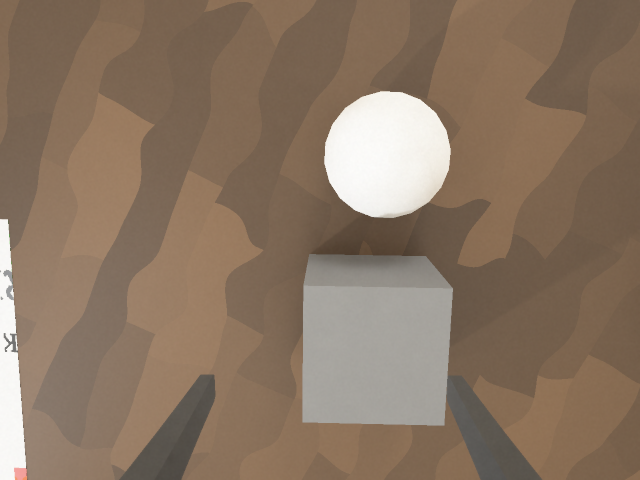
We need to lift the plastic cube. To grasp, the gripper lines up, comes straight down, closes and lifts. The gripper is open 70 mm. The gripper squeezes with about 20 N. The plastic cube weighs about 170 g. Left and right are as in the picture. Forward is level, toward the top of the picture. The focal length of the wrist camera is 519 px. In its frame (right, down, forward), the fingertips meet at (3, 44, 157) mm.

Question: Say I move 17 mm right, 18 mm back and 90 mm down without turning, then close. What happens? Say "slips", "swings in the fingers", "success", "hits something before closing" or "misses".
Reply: success

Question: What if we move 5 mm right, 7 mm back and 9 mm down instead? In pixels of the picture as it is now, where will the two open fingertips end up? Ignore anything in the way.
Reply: (237, 394) and (456, 395)

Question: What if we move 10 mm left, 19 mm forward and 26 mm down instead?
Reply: (201, 298) and (404, 298)

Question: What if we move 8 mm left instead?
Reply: (188, 385) and (420, 386)

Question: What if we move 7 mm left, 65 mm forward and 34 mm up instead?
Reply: (137, 178) and (464, 177)
